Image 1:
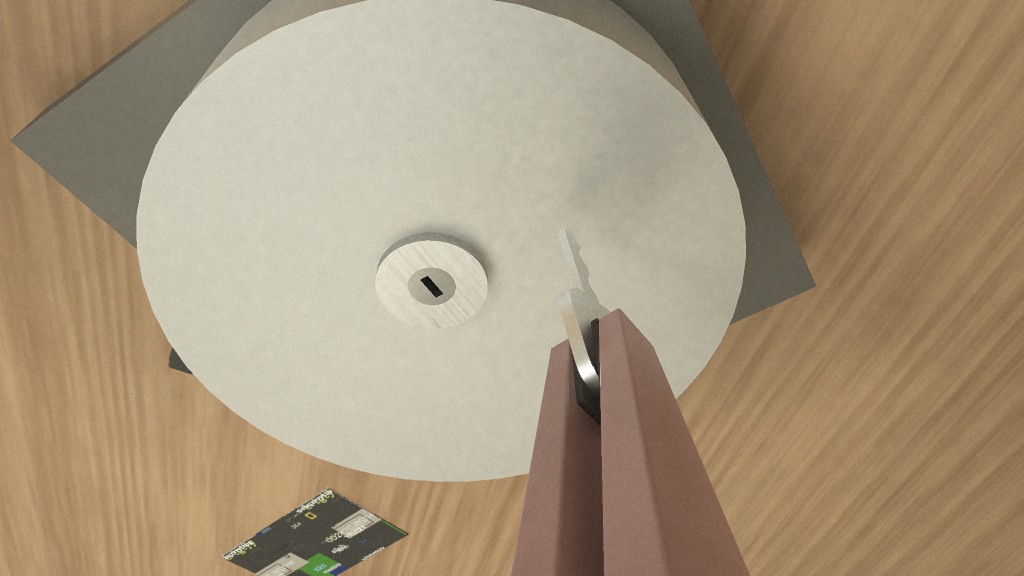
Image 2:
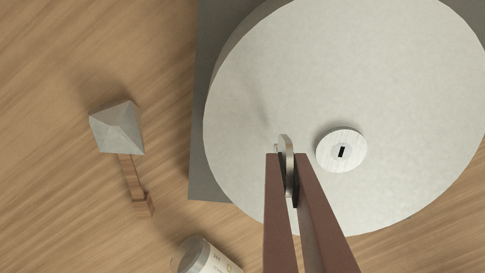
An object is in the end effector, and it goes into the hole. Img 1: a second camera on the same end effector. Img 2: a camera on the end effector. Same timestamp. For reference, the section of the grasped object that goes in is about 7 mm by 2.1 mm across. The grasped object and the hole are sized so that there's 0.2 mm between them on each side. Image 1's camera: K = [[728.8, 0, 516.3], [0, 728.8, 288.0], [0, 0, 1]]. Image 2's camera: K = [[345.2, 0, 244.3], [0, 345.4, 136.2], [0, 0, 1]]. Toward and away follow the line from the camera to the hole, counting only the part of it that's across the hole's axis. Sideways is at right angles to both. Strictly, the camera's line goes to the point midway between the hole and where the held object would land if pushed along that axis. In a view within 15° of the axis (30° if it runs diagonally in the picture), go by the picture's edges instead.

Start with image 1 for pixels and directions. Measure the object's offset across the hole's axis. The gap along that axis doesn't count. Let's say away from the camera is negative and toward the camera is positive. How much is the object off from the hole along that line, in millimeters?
+19.8 mm

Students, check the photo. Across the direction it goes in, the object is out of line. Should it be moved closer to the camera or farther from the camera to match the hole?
Farther

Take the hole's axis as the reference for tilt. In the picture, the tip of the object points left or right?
left

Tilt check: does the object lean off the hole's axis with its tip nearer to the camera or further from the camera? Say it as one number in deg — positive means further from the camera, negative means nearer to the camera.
-16

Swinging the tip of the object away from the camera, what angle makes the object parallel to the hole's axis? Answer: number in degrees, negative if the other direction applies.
16
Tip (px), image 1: [565, 229]
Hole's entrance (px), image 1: [431, 286]
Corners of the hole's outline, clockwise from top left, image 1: [419, 279], [427, 275], [443, 293], [435, 297]
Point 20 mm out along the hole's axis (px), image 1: [427, 336]
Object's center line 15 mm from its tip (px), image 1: [580, 276]
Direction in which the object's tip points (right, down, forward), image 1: [-0.20, -0.79, 0.57]
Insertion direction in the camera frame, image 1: [-0.04, -0.62, 0.78]
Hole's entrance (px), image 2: [341, 151]
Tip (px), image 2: [274, 146]
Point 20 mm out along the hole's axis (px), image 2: [350, 171]
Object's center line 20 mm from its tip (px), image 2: [279, 155]
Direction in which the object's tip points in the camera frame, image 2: [-0.05, -0.20, 0.98]
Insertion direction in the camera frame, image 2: [-0.01, -0.50, 0.87]
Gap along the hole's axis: 3.9 mm
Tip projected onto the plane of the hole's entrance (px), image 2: [274, 143]
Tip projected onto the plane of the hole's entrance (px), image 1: [564, 221]

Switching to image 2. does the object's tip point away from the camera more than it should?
yes
